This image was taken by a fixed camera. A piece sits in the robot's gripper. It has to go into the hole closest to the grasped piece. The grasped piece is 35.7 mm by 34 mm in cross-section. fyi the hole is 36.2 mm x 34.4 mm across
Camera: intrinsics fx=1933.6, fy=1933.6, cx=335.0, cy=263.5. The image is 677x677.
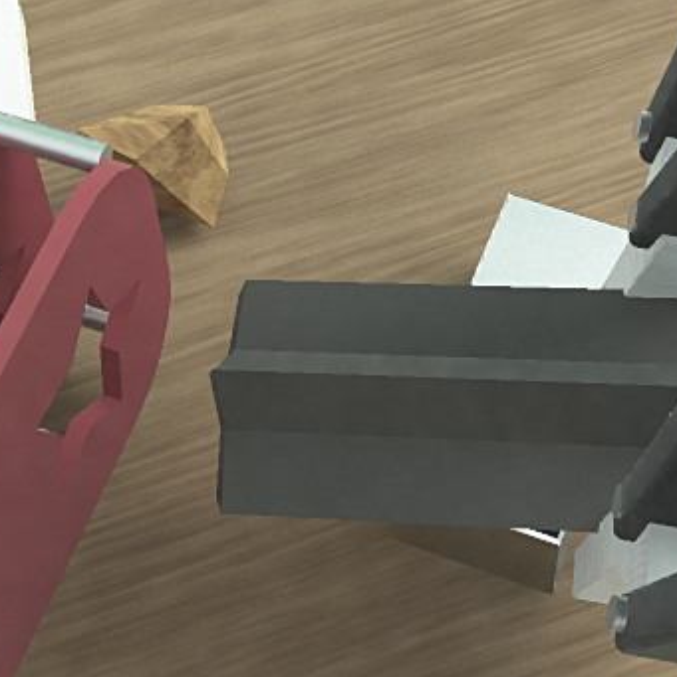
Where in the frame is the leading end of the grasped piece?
(235, 404)
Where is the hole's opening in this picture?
(91, 377)
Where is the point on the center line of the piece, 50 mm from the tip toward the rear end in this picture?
(569, 417)
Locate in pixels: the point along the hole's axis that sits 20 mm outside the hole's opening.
(211, 417)
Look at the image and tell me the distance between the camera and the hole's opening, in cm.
29.9 cm
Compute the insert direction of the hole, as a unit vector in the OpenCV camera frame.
[-0.93, -0.28, 0.22]
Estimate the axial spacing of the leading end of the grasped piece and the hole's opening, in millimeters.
23.0 mm
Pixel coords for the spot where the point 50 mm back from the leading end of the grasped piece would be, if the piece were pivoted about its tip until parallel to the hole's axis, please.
(554, 507)
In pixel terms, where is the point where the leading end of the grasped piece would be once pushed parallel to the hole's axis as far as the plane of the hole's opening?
(96, 359)
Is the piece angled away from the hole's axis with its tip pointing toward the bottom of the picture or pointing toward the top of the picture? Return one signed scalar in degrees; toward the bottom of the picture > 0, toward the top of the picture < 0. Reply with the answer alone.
15
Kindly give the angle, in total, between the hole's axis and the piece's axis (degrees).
15 degrees
